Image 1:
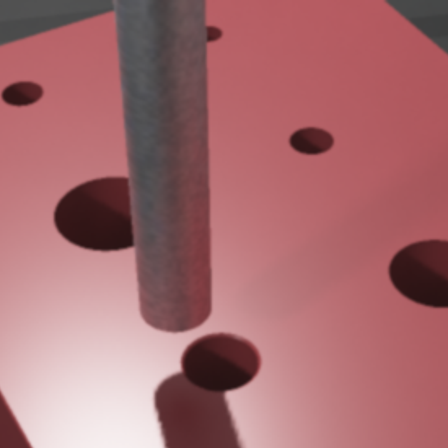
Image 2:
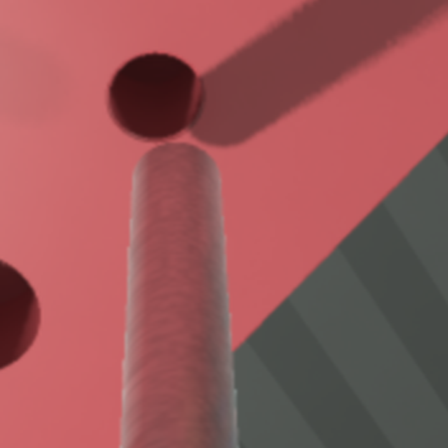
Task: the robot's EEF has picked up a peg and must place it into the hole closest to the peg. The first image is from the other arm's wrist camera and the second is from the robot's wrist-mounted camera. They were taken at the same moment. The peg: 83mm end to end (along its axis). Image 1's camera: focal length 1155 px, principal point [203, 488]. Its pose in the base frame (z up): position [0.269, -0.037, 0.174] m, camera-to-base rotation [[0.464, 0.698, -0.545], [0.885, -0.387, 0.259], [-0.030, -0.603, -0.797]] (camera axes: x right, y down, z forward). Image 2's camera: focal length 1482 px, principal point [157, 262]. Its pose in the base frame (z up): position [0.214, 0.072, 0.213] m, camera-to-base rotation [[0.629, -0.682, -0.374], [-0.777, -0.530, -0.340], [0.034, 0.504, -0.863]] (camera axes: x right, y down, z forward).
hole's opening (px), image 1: [220, 361]
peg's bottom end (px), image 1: [176, 310]
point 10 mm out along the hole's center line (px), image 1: [219, 315]
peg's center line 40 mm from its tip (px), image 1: [163, 64]
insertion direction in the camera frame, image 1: [0.03, 0.60, 0.80]
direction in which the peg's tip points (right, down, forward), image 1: [0.02, 0.63, 0.77]
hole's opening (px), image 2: [155, 97]
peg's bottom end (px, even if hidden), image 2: [176, 179]
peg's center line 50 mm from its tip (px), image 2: [179, 429]
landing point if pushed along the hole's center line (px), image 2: [172, 141]
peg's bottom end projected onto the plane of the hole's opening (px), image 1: [179, 360]

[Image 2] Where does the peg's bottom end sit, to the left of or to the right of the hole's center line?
right

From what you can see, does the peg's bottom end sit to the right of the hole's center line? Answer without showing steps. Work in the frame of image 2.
yes

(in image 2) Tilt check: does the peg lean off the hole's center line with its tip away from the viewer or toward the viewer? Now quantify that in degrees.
toward, 0.2°

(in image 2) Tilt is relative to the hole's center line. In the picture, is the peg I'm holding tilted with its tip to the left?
No

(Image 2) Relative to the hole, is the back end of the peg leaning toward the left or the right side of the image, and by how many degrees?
Toward the left side, 2.3 degrees

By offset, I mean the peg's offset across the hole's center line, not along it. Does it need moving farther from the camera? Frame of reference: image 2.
No.
